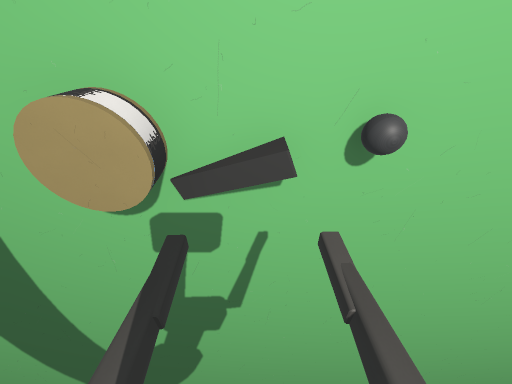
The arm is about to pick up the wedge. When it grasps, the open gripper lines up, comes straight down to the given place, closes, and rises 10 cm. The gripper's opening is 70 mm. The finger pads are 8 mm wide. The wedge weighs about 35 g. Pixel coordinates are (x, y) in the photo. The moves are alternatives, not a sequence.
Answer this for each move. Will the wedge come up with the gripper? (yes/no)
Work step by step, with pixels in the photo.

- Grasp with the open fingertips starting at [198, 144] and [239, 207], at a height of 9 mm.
Way in: clear.
The fingers overlap it by 6 mm from their tips.
Width at the pads: 23 mm
Once gripped, the pads press on it head-on.
Weight: about 35 g
Center of mass: [245, 169], 23 mm horizontally from the middle of where it's gripped
The pads can hold that.
Answer: yes

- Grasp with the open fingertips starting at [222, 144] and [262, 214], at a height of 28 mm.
Way in: clear.
Between the pads: nothing. They close 9 mm short of it.
Answer: no

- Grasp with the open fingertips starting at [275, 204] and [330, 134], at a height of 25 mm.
Way in: clear.
The fingers overlap it by 2 mm from their tips.
They only catch its edge, so the first finger pushes it aside.
Answer: no

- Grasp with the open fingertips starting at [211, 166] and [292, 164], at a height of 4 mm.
Way in: a finger hits the wedge at [209, 169].
Answer: no

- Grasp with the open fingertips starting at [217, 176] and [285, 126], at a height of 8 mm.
Way in: a finger hits the wedge at [219, 182].
Answer: no

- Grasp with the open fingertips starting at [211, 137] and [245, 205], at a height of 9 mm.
Way in: clear.
The fingers overlap it by 7 mm from their tips.
Width at the pads: 23 mm
Once gripped, the pads press on it head-on.
Weight: about 35 g
Center of mass: [245, 169], 14 mm horizontally from the middle of where it's gripped
The pads can hold that.
Answer: yes
